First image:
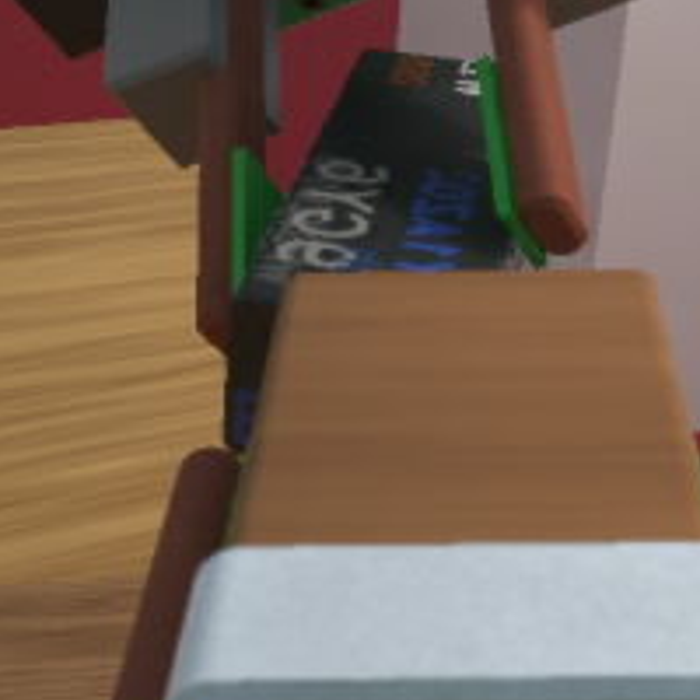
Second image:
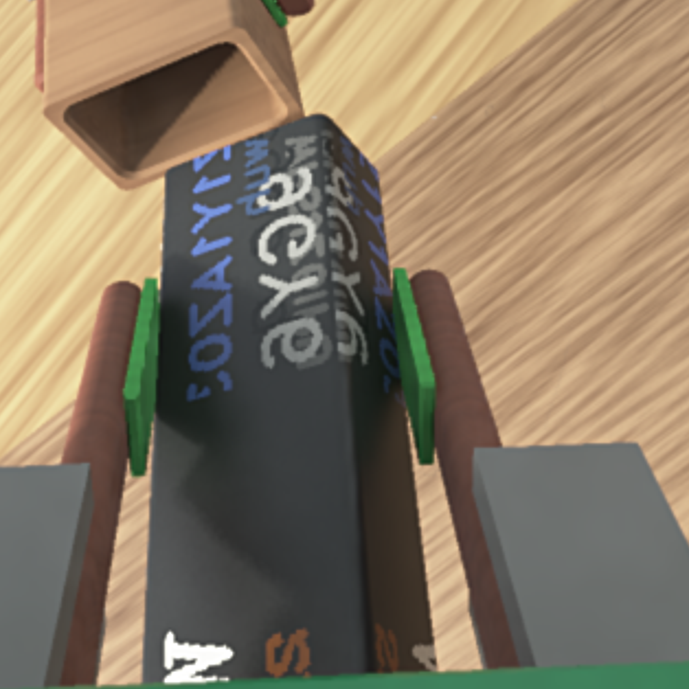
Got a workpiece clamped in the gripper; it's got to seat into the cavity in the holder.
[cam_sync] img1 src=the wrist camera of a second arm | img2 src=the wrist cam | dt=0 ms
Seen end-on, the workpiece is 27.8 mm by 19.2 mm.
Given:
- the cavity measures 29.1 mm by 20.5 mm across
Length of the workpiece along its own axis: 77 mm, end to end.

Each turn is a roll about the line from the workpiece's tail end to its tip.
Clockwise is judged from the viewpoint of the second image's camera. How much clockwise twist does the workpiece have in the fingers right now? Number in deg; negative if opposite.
-28.8
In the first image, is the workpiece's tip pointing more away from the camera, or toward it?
toward
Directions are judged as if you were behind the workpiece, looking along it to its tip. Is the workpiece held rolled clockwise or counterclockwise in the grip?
counterclockwise
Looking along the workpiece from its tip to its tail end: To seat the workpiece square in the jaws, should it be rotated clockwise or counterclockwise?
counterclockwise
